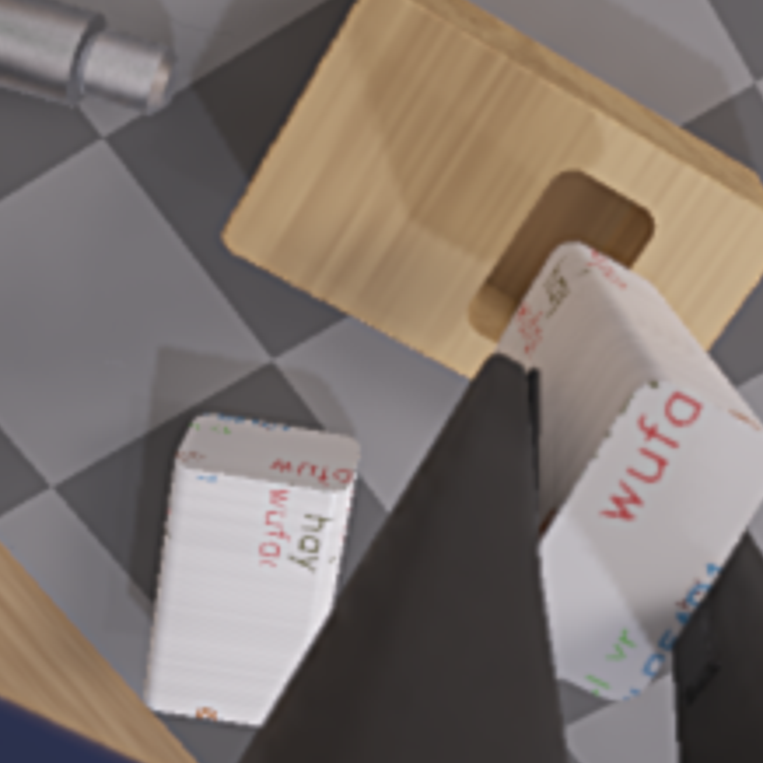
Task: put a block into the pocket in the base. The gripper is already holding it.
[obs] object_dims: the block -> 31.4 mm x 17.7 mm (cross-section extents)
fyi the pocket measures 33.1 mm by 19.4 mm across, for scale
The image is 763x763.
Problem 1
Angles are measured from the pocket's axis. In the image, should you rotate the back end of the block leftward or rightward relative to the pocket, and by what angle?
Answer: Leftward, 7.2°
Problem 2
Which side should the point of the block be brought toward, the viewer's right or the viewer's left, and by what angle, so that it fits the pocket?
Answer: The viewer's right, 7.2°
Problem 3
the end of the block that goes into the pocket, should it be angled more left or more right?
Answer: right
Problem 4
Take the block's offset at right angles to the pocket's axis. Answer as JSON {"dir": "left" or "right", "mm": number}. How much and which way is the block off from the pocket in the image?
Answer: {"dir": "left", "mm": 1.0}
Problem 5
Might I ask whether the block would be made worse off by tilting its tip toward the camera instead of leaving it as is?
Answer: No
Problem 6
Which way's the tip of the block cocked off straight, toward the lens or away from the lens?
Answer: Away
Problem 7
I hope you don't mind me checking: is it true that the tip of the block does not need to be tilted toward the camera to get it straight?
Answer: No
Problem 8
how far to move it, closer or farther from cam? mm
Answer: closer, 3.0 mm
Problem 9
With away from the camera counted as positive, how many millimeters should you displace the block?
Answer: -3.0 mm
